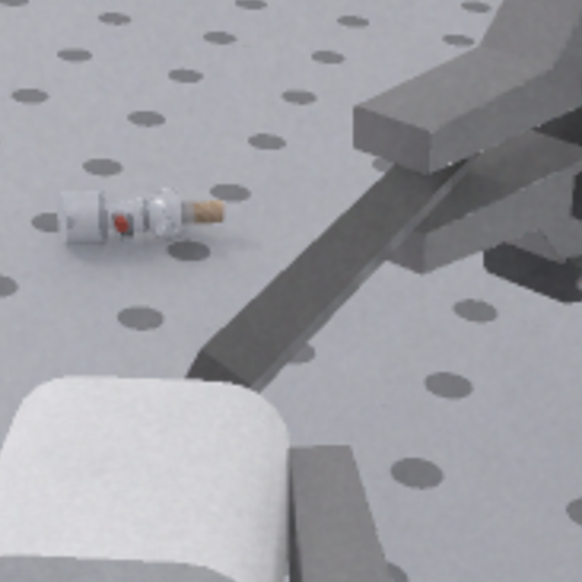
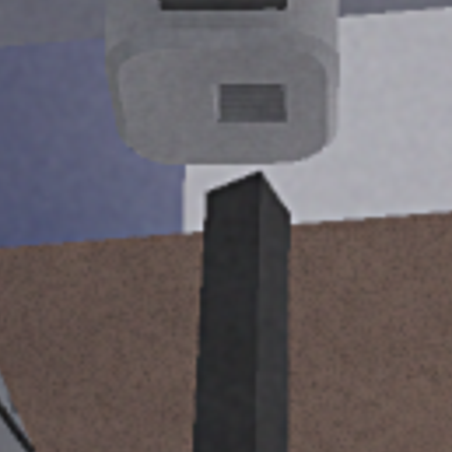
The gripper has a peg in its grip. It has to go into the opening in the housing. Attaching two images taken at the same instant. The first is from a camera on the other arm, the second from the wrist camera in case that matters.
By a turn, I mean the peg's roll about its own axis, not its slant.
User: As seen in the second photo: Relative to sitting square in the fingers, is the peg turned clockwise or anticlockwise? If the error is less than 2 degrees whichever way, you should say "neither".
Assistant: Anticlockwise

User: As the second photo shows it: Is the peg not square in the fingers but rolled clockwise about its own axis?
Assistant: No

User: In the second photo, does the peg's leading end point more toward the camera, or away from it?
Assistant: Away

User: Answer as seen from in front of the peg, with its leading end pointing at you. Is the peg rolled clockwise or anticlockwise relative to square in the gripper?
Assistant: Clockwise

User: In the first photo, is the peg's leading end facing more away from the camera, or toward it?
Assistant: Toward
